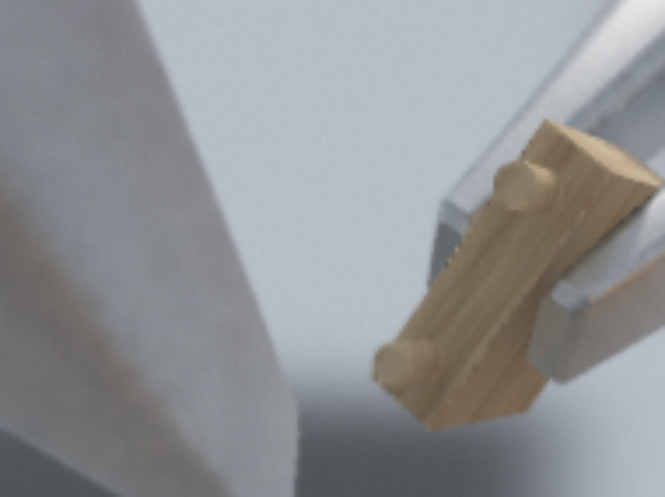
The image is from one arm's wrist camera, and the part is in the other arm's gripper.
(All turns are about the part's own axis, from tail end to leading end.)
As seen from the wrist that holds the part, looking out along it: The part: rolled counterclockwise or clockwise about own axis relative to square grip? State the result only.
counterclockwise
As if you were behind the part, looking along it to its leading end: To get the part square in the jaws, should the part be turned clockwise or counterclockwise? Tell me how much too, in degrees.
4.5° clockwise
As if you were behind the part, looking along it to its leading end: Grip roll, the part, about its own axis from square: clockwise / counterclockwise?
counterclockwise
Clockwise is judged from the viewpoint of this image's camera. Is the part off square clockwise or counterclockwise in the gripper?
clockwise
